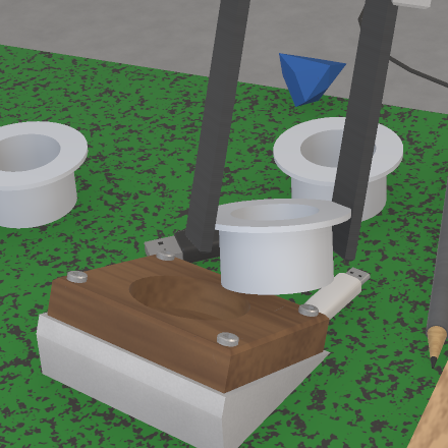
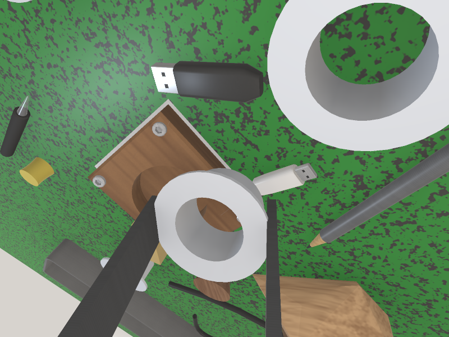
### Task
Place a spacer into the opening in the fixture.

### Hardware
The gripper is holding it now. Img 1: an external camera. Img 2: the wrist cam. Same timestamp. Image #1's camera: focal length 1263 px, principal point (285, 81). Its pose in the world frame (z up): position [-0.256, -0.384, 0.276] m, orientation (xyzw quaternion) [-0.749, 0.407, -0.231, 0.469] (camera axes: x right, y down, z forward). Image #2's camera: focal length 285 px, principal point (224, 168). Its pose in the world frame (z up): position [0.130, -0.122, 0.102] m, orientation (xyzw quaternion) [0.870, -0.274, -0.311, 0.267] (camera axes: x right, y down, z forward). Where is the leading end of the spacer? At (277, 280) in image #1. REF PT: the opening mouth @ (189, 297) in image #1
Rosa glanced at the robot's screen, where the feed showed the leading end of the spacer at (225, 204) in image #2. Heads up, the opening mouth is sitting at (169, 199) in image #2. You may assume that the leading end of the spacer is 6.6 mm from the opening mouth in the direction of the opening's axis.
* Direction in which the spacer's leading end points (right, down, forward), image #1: [0.04, 1.00, 0.08]
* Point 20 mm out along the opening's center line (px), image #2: (156, 224)
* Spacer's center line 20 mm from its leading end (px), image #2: (211, 226)
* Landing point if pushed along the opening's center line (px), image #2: (226, 197)
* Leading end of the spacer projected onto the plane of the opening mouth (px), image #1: (274, 298)
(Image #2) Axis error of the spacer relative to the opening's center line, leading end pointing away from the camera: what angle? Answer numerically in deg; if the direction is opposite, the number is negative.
4
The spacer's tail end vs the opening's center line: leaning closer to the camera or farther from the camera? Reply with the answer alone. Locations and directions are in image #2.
Closer
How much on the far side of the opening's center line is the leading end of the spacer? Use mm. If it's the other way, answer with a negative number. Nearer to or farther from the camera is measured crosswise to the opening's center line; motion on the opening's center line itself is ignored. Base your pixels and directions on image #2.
-14
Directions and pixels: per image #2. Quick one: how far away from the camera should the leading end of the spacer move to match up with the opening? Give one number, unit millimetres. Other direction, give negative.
14
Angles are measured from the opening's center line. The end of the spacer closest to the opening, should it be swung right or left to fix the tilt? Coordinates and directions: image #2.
It should be swung left.
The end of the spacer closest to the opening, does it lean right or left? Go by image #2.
It leans right.
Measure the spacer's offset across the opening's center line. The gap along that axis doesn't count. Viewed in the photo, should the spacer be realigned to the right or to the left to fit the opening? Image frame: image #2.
Left
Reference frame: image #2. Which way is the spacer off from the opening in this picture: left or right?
right
